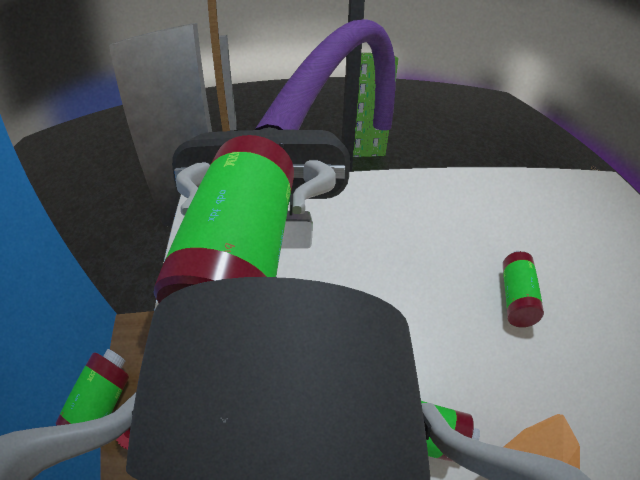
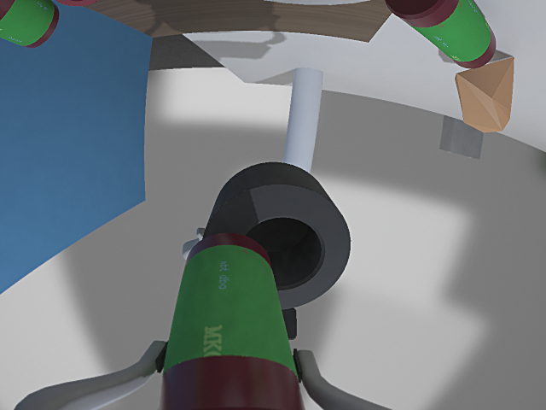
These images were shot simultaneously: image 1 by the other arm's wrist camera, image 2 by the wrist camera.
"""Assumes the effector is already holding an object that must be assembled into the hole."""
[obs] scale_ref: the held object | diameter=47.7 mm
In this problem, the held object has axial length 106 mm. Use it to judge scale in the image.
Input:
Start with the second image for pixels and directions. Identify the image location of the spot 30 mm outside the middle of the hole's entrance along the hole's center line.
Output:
[286, 289]

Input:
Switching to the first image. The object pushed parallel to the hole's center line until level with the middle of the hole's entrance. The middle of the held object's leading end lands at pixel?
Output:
[204, 342]

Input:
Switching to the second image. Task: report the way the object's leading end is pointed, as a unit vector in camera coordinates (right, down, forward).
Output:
[-0.14, -0.39, 0.91]

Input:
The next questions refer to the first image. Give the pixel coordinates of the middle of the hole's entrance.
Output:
[286, 346]

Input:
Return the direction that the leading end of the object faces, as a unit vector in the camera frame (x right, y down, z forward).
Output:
[-0.05, 0.75, -0.66]

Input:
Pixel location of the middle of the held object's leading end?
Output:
[209, 314]

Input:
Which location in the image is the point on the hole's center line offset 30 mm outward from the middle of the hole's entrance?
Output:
[288, 278]

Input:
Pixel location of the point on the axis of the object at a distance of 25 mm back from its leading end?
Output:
[223, 263]

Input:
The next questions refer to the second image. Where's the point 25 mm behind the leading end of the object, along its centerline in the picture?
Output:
[228, 298]

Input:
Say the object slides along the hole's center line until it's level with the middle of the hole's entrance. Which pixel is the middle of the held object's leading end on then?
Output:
[230, 256]

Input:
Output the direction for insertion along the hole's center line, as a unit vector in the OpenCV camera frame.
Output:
[-0.06, -0.39, 0.92]

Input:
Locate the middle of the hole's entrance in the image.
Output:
[281, 256]

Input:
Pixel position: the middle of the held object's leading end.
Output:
[228, 268]

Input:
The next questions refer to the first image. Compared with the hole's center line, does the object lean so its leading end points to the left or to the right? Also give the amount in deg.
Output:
4° left

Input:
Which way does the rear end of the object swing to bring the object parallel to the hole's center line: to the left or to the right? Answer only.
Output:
Left
